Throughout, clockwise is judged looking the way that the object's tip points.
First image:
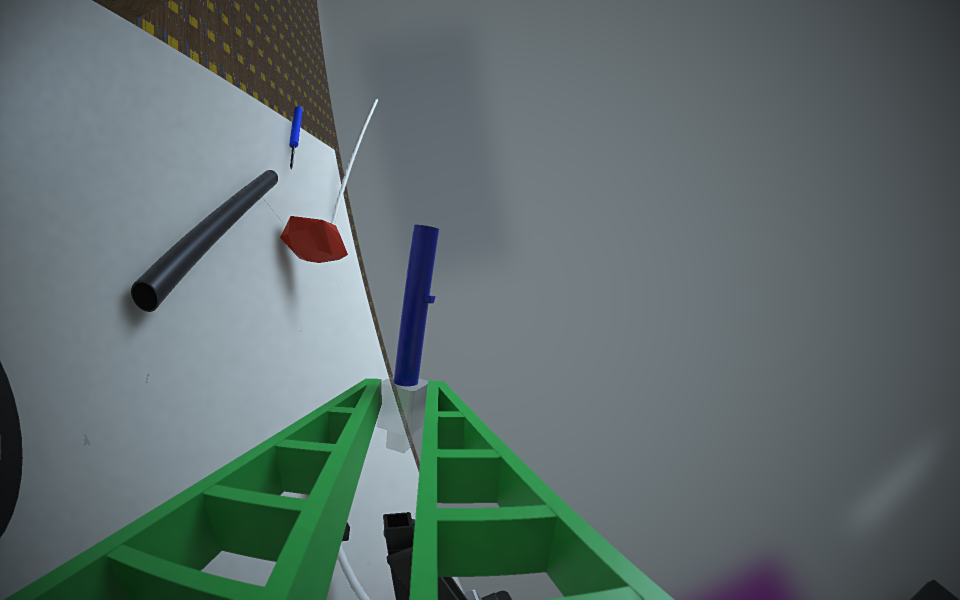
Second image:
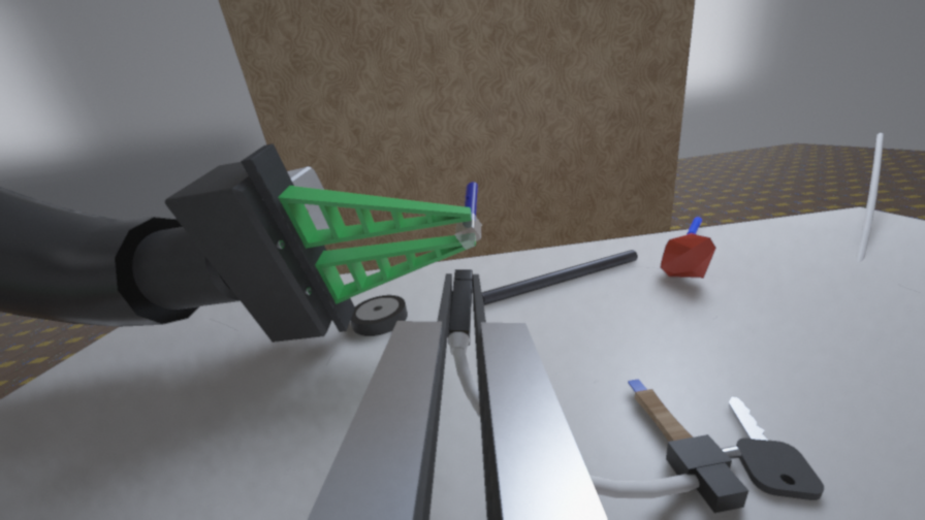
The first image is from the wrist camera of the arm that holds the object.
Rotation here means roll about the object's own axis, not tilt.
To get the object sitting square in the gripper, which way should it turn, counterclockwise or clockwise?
Counterclockwise
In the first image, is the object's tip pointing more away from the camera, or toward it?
Away
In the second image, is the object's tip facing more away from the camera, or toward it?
Toward
